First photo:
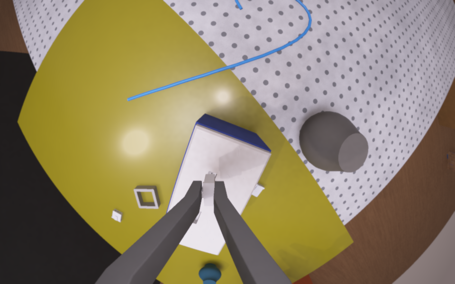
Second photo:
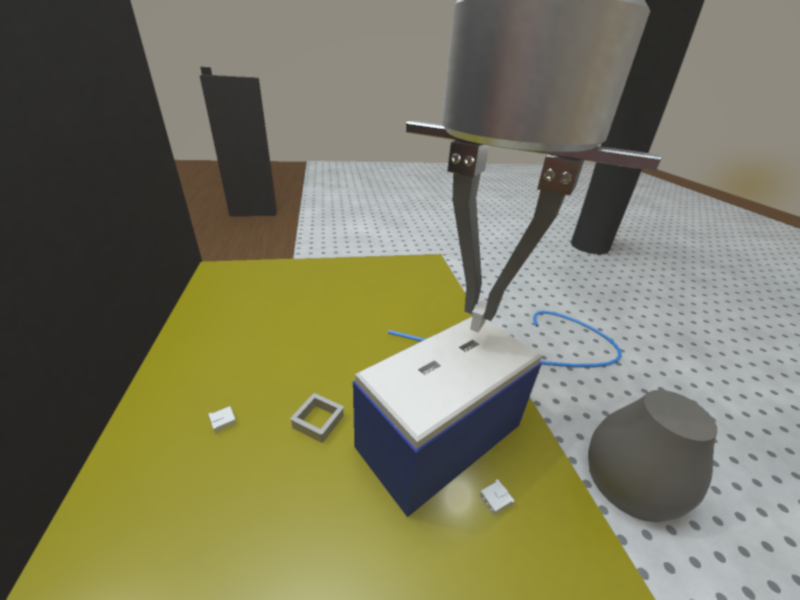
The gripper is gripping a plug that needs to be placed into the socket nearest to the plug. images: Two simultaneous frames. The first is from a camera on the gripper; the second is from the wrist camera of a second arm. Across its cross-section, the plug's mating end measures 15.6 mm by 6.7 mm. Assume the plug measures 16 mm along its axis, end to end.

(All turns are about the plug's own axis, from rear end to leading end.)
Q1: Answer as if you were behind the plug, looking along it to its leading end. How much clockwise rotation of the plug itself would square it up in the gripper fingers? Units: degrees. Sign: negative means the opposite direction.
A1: +1
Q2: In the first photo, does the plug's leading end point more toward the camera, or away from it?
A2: Away
